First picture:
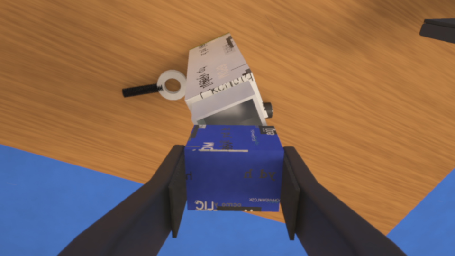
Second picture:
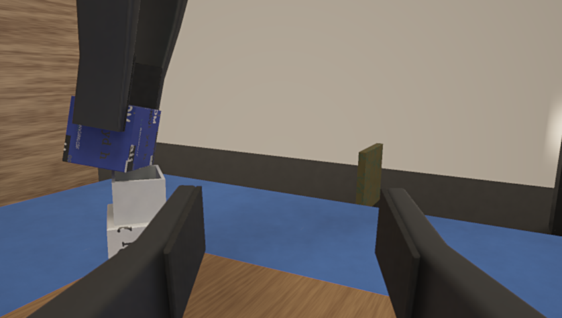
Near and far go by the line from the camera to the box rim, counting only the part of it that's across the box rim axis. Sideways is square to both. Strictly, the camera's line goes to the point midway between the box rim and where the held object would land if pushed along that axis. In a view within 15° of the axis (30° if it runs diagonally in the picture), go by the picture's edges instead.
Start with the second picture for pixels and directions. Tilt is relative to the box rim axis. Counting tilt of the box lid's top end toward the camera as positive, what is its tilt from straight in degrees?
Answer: -3°

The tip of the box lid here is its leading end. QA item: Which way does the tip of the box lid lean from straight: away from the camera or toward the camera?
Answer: The tip leans 3° toward the camera.

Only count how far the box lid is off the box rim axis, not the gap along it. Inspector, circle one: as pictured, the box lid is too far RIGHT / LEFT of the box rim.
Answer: Left

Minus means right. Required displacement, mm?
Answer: -9.7 mm

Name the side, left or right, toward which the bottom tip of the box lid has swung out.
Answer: left
